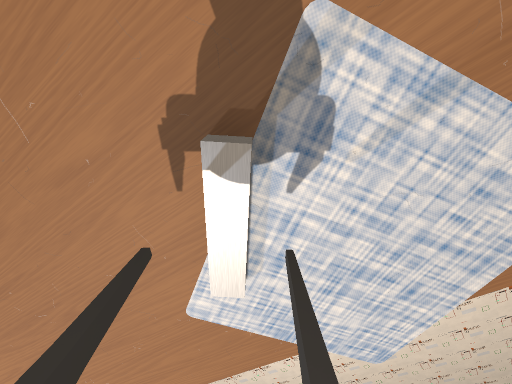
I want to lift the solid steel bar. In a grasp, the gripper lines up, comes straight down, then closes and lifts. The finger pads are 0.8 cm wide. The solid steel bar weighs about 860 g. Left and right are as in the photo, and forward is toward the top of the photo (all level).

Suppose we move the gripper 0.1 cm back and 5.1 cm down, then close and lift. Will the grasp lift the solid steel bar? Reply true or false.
true

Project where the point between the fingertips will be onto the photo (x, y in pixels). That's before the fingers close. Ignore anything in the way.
[228, 210]

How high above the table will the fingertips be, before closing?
0.5 cm

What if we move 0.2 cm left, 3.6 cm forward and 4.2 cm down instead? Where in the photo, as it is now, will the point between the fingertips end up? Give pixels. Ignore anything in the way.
[221, 174]

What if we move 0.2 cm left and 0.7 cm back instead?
[215, 260]
